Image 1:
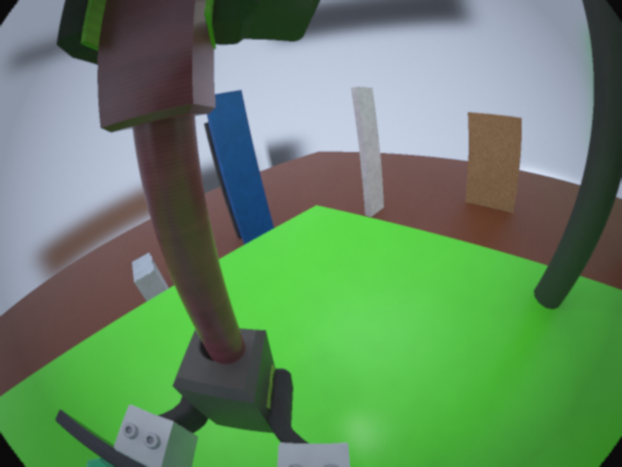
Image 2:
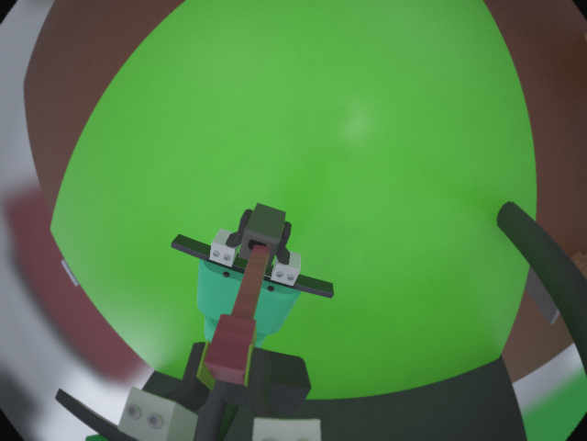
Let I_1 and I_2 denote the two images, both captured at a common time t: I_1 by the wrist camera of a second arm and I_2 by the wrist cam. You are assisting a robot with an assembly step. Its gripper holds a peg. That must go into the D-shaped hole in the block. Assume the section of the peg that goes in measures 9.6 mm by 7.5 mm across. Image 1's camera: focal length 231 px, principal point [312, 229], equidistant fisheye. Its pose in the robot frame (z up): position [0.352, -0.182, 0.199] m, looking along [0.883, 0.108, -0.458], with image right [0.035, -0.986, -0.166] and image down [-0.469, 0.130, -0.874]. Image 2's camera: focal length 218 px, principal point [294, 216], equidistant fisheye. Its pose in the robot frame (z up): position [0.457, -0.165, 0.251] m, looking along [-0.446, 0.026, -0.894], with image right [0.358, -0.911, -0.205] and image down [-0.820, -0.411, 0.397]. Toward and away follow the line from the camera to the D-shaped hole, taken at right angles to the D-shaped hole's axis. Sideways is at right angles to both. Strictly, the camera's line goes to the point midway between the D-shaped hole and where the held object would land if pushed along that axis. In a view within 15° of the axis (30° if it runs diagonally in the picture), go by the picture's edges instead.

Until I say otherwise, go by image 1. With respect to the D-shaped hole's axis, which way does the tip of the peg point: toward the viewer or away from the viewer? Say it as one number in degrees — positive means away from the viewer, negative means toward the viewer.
0.0
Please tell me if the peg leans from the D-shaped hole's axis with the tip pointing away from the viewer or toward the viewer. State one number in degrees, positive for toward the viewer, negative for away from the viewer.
0.0
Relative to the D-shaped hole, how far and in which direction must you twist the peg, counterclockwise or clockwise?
Twist it 12.2° clockwise.
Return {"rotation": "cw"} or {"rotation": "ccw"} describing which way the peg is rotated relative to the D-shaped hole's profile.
{"rotation": "ccw"}
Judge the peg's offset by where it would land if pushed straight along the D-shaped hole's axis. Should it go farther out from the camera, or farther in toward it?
Farther out from the camera, 2.7 mm.
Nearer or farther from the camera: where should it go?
farther
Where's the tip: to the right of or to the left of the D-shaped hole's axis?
Right
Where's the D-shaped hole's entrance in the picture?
[217, 343]
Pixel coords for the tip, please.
[227, 348]
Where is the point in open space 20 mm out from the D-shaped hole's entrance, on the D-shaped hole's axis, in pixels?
[192, 285]
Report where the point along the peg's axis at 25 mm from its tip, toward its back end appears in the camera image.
[195, 269]
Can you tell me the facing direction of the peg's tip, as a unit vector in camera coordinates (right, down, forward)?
[0.00, 0.88, 0.47]
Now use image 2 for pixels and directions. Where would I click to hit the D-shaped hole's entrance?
[257, 246]
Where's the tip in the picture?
[261, 249]
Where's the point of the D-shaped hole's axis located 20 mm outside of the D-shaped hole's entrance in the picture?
[249, 269]
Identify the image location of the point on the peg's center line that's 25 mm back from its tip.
[252, 280]
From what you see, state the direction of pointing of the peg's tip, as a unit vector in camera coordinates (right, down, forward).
[0.05, -0.46, 0.89]
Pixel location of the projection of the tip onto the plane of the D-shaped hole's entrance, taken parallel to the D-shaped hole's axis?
[261, 249]
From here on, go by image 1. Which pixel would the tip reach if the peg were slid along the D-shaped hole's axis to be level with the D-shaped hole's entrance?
[227, 348]
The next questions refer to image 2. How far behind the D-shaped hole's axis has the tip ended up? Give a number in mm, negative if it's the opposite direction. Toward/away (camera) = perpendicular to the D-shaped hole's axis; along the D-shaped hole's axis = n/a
1.1
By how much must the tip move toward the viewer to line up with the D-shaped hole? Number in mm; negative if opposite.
1.1
